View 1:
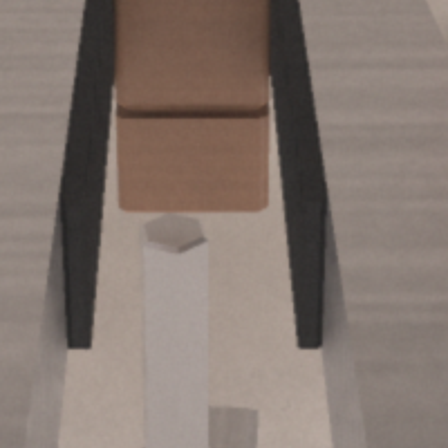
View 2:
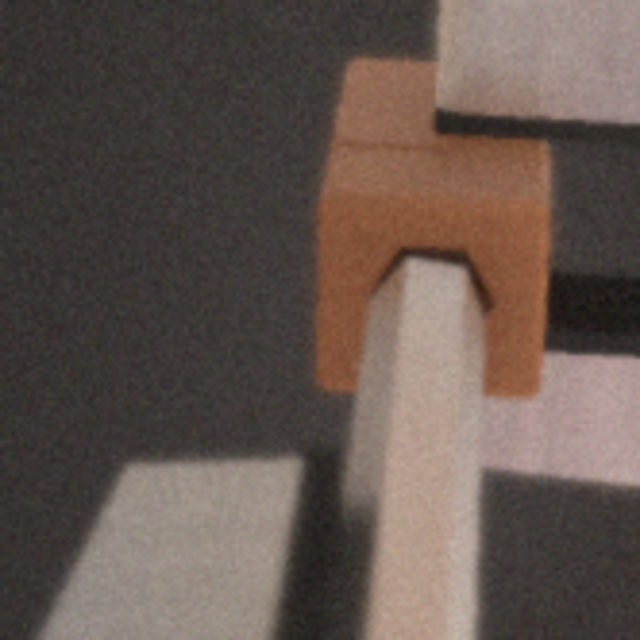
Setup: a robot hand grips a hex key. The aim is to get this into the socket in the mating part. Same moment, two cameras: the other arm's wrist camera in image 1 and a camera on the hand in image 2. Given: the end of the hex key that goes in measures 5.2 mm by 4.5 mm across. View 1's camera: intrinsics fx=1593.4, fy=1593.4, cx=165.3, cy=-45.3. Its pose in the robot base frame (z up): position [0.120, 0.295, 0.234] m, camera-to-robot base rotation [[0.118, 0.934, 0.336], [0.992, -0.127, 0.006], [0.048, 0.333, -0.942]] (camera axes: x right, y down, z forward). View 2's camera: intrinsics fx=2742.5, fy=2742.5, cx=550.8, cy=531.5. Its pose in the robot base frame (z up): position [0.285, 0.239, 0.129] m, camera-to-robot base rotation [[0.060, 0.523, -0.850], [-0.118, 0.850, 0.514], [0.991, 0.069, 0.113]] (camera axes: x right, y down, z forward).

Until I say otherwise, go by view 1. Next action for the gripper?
Twist the hex key 8.7° counterclockwise, as seen from its back end. Shift the hex key 1 mm right. Then push it straight in.
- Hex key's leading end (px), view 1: (173, 229)
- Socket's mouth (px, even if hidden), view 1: (193, 173)
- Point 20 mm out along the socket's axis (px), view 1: (194, 410)
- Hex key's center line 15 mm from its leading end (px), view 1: (175, 404)
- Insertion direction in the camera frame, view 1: [-0.01, -0.92, -0.39]
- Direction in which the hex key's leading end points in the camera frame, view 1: [-0.01, -0.92, -0.39]
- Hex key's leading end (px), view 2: (427, 306)
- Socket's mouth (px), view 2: (431, 300)
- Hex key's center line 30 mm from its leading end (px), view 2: (402, 610)
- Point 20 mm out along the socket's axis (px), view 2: (417, 476)
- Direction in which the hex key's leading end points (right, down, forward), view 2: [-0.01, -0.43, 0.90]
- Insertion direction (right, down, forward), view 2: [-0.01, -0.43, 0.90]
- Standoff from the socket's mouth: 5 mm
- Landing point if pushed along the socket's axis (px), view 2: (430, 271)
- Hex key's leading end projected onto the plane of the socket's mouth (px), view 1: (172, 173)
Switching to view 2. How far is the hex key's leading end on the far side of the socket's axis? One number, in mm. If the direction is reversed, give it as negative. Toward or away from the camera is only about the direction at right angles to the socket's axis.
-1
